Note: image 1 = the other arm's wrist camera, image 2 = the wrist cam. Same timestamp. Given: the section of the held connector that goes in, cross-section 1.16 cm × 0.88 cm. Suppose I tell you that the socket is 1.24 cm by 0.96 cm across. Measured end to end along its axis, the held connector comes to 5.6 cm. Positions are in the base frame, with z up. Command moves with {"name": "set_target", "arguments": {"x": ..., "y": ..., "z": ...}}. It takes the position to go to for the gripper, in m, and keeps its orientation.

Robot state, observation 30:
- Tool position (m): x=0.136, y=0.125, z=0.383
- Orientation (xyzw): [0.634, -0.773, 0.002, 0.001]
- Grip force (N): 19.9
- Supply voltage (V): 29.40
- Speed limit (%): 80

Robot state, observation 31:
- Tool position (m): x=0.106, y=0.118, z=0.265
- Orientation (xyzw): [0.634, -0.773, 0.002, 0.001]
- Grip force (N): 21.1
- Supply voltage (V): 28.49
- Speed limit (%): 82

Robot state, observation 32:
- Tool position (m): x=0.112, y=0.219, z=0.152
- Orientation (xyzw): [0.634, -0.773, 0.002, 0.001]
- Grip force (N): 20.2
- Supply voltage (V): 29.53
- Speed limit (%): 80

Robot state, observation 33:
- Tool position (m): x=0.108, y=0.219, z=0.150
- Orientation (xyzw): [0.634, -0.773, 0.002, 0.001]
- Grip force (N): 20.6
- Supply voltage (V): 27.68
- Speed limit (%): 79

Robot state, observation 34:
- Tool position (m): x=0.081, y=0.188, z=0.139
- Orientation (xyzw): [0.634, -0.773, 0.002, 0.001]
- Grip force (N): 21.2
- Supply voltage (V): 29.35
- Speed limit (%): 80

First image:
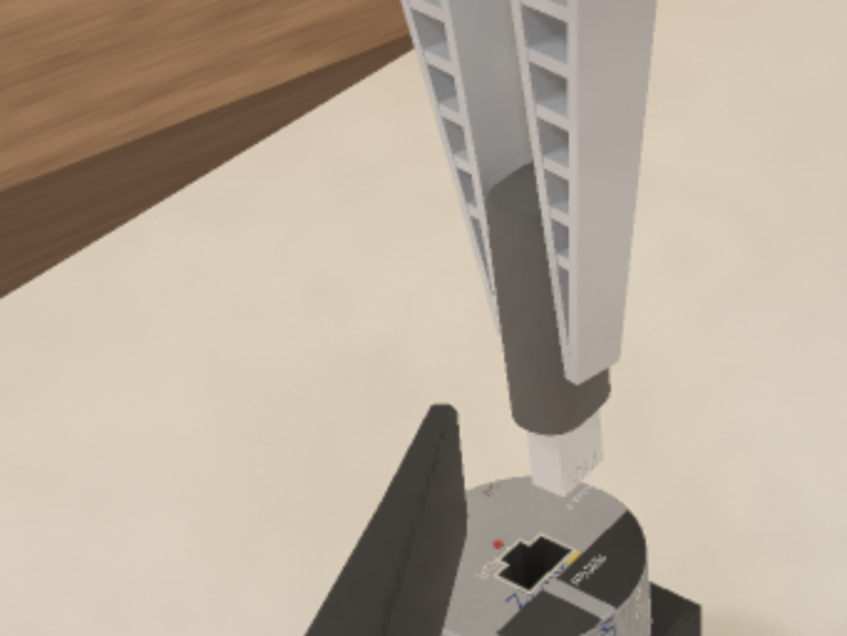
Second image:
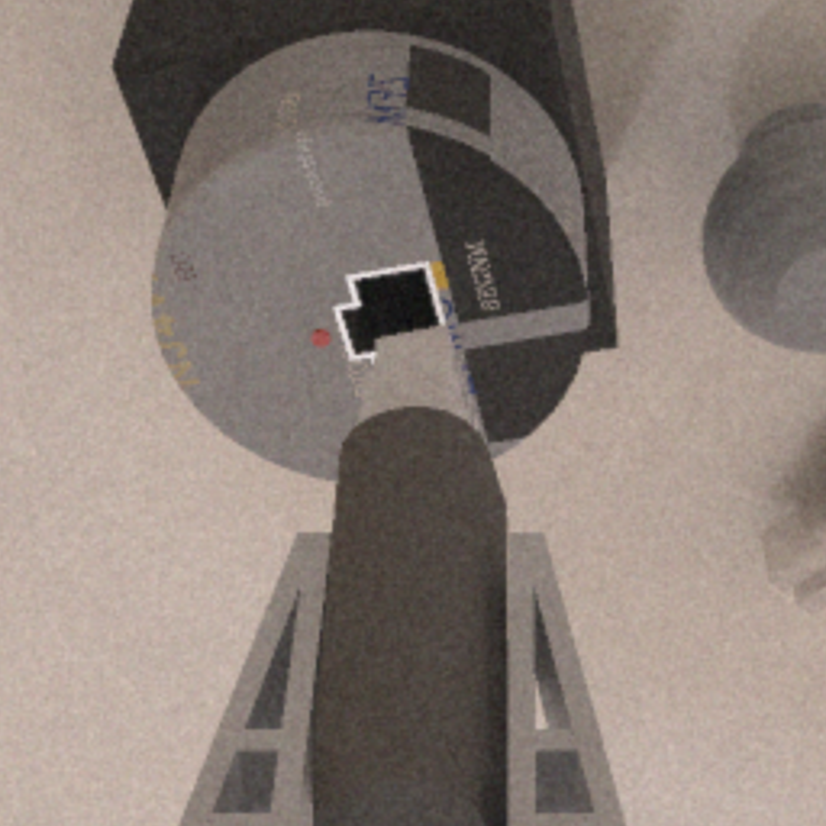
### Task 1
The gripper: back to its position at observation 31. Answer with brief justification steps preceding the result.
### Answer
Now at x=0.081, y=0.188, z=0.139
Move by x=0.025, y=-0.070, z=0.126
x: 0.081 + 0.025 = 0.106
y: 0.188 - 0.070 = 0.118
z: 0.139 + 0.126 = 0.265
Answer: {"name": "set_target", "arguments": {"x": 0.106, "y": 0.118, "z": 0.265}}
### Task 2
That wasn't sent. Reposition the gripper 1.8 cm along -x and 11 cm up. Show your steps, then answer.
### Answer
Now at x=0.081, y=0.188, z=0.139
Move by x=-0.018, y=0.000, z=0.110
x: 0.081 - 0.018 = 0.063
y: 0.188 + 0.000 = 0.188
z: 0.139 + 0.110 = 0.249
Answer: {"name": "set_target", "arguments": {"x": 0.063, "y": 0.188, "z": 0.249}}
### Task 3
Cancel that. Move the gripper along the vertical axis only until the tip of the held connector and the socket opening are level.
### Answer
{"name": "set_target", "arguments": {"x": 0.081, "y": 0.188, "z": 0.120}}
